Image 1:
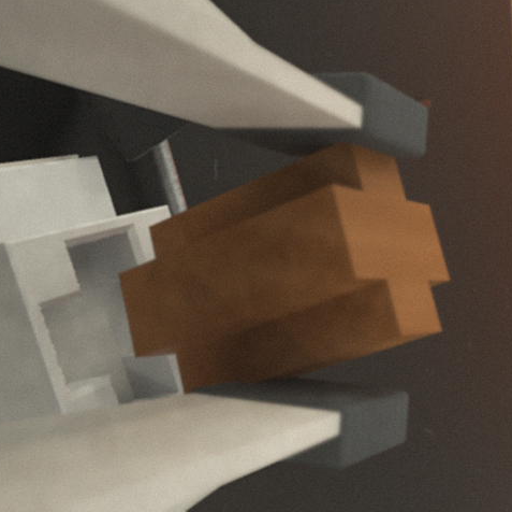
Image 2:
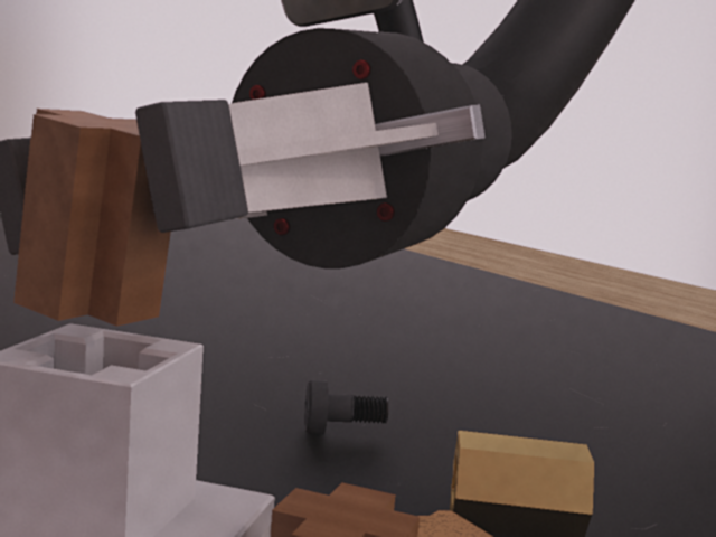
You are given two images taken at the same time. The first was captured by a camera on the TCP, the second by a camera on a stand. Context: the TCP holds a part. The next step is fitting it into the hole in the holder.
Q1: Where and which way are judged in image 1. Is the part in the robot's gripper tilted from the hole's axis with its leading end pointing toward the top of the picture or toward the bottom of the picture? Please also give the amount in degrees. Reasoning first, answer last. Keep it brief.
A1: Leading end at (195, 312)
30 mm back along its center line: (356, 252)
If it were straight, that would be at (362, 274)
The difference has a component of 22.5 px toward the top of the picture
At about 7.1 px/mm, that's 22.5 / 7.1 = 3.2 mm
Its back end leans asin(3.2 / 30) = 6° that way, so its leading end points toward the bottom of the picture
Answer: Down, 6°
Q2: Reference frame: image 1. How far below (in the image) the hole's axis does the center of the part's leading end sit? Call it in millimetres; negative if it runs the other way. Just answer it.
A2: 0.9
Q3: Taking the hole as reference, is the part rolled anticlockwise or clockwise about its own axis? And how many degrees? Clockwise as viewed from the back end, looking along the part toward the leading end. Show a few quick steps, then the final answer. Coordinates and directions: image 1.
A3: Across its leading end, its midline runs from (177, 229) to (214, 399)
Matched to the hole, that would run from (161, 230) to (229, 394)
So it's rolled about 15° clockwise
Answer: Clockwise, 15°
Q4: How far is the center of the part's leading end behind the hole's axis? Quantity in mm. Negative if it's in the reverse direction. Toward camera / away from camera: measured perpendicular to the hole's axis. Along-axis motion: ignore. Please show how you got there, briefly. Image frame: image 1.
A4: Image 1: leading end at (195, 312), hole at (130, 322)
Image 2: leading end at (88, 302), hole at (97, 351)
Let g be the gap along the axis, d the offset away from image 1's camera, and s the offset downward in image 1
s ≈ 0.9 mm
In image 1 it looks 9.4 mm out along the axis: 0.71 g + 0.7 d = 9.4
In image 2 it looks 10.0 mm out along the axis: 0.96 g - 0.23 d + 0.17 s = 10.0
Solving: g = 10.8 mm, d = 2.4 mm
Answer: 2.4
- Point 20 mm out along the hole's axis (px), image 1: (232, 298)
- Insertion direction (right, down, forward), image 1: [-0.91, 0.21, 0.37]
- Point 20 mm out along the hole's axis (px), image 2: (100, 256)
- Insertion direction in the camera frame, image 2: [-0.08, 0.98, 0.19]
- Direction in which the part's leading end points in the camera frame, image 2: [-0.18, 0.96, 0.23]
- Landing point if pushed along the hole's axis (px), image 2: (86, 352)
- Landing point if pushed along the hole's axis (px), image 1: (143, 325)
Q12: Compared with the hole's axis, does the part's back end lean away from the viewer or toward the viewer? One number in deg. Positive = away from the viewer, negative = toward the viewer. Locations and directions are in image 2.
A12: -4
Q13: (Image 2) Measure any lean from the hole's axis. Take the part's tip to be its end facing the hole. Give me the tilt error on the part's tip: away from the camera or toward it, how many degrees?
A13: Away from the camera, 4°
